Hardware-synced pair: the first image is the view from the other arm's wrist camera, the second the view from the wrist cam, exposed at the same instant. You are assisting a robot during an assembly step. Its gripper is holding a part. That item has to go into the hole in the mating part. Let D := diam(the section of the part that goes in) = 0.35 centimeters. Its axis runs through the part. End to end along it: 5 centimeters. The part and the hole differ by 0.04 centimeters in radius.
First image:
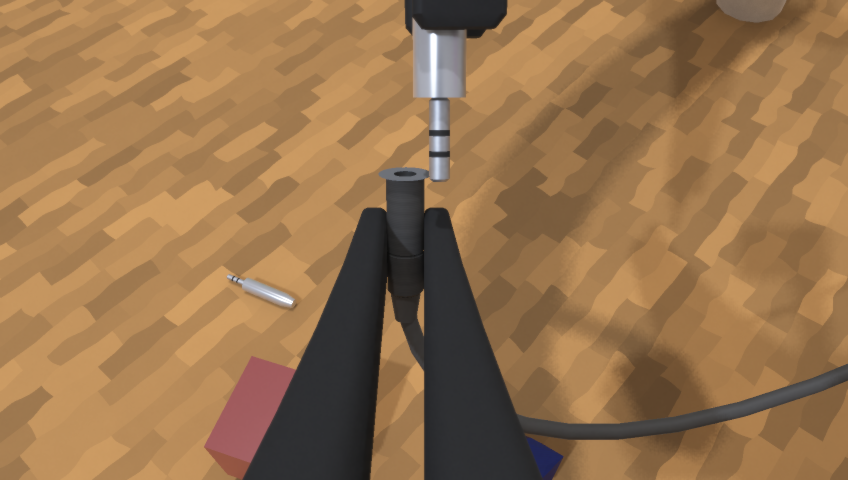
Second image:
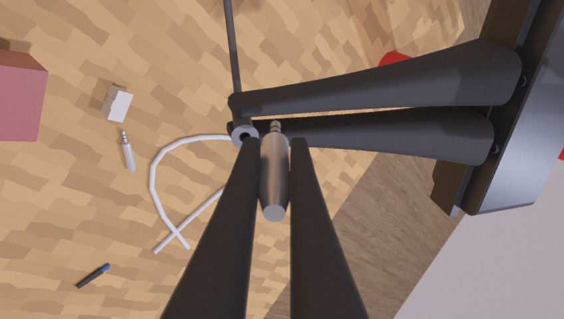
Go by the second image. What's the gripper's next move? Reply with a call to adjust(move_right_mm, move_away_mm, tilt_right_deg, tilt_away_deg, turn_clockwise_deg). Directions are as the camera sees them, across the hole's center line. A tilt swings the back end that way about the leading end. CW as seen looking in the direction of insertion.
adjust(-11.5, 3.1, 8, 2, 0)
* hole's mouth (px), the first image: (405, 174)
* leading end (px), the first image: (439, 181)
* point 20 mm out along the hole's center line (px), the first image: (404, 63)
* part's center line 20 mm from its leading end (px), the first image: (439, 60)
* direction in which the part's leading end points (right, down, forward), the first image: [0.00, 0.98, 0.21]
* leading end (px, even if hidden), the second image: (275, 124)
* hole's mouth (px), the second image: (244, 137)
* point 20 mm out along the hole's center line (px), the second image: (249, 167)
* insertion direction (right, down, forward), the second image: [-0.15, -0.53, 0.84]
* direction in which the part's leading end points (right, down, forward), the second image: [-0.01, -0.53, 0.85]
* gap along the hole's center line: 1 mm
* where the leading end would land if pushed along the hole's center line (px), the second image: (274, 122)
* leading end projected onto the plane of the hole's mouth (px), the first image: (439, 189)
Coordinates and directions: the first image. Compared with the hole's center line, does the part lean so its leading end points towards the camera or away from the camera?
towards
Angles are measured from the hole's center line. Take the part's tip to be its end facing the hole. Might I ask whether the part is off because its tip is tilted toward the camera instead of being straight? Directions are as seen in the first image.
Yes
